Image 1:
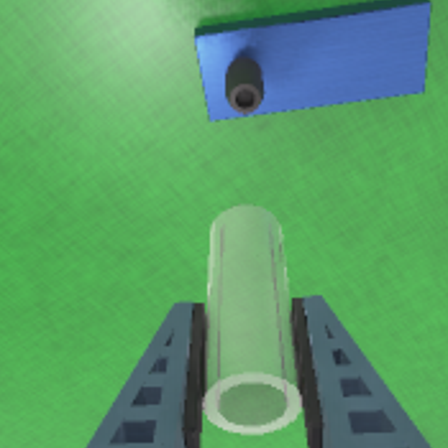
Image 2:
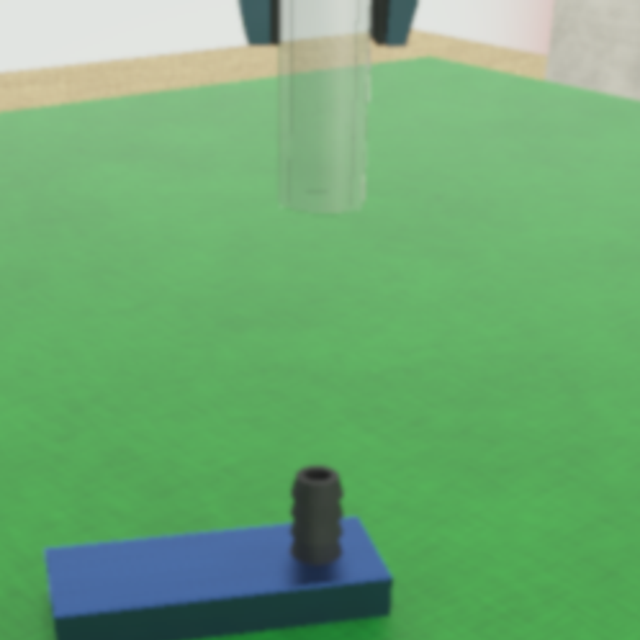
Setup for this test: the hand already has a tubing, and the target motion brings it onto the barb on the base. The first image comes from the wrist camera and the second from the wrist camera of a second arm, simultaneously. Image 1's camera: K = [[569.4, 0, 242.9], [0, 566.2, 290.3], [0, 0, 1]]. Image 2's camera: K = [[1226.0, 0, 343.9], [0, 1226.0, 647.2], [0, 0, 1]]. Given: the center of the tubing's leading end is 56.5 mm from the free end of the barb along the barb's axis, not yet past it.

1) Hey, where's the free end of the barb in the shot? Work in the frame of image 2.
(317,474)

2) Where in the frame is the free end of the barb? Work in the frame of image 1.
(245,99)

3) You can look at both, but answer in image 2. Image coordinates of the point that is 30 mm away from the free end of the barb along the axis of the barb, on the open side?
(320,346)

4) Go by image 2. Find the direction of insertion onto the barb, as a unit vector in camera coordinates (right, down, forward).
[-0.03, 0.82, 0.57]

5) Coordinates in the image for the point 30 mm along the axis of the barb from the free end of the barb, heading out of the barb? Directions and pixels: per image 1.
(247,143)

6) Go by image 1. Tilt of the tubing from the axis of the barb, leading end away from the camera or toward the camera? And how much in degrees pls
0.0°

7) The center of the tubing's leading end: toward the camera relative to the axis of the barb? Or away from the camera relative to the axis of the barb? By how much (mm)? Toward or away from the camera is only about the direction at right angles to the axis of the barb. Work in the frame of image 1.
away, 11.6 mm

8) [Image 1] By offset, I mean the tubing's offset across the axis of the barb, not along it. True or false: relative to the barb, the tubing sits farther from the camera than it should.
True

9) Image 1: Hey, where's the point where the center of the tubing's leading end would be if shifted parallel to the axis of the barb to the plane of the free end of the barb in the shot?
(242,134)

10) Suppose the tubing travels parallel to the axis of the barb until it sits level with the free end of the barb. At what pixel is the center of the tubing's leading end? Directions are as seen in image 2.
(315,451)

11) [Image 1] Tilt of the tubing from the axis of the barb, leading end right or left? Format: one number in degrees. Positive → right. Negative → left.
0.0

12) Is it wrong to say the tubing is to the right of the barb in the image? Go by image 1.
Yes

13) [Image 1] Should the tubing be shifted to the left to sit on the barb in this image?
No

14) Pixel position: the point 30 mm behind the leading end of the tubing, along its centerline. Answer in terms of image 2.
(323,42)

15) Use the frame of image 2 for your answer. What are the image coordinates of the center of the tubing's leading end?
(320,202)

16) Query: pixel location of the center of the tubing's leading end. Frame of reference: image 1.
(246,234)

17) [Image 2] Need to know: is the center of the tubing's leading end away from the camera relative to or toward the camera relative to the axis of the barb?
away

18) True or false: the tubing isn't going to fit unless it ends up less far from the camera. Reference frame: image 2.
True
